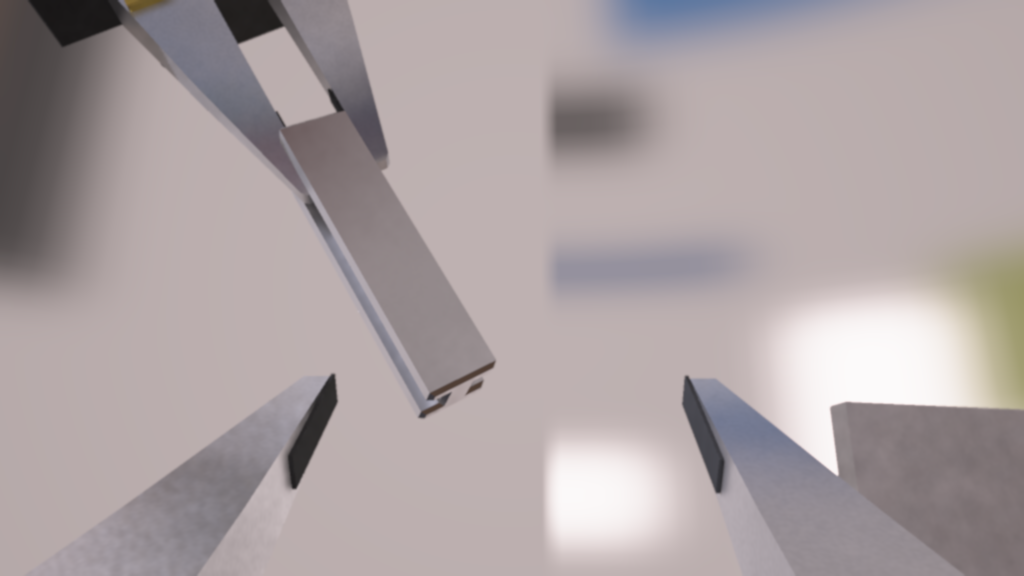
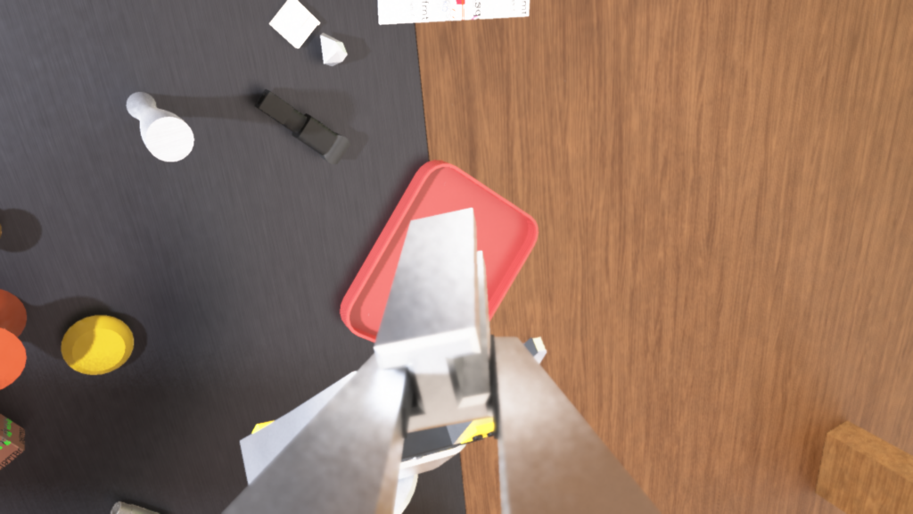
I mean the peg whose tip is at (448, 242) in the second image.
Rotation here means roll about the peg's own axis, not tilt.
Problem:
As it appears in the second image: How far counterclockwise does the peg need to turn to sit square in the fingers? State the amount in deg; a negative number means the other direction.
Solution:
-12
